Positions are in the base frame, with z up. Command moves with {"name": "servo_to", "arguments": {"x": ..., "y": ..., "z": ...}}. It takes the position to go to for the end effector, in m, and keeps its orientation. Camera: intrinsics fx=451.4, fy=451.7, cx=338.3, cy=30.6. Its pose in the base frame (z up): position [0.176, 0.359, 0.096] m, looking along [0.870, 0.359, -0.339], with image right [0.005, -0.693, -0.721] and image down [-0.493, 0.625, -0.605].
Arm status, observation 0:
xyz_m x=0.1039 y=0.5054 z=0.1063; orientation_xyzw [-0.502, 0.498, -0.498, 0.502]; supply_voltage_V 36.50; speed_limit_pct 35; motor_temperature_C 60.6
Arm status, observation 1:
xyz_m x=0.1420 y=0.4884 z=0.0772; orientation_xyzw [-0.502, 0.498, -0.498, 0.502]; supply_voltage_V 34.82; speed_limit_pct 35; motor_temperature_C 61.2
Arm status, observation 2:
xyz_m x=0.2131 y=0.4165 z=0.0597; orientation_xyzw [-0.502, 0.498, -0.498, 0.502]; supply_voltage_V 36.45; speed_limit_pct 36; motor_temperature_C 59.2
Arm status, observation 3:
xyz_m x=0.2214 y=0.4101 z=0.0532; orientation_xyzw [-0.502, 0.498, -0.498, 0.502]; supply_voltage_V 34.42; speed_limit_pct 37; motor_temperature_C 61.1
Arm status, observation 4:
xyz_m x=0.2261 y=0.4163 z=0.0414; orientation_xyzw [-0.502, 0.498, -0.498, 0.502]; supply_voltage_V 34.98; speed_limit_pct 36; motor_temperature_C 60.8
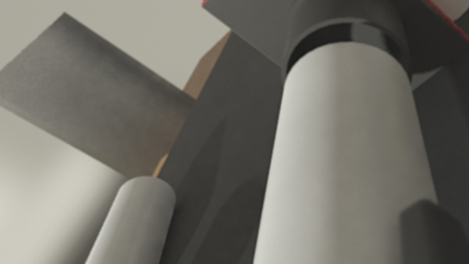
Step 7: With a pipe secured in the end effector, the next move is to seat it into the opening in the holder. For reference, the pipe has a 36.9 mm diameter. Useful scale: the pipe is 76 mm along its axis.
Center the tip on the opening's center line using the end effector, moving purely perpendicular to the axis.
{"name": "servo_to", "arguments": {"x": 0.2261, "y": 0.4163, "z": 0.0414}}

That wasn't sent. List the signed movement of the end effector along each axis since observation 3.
x=0.0047 y=0.0062 z=-0.0118
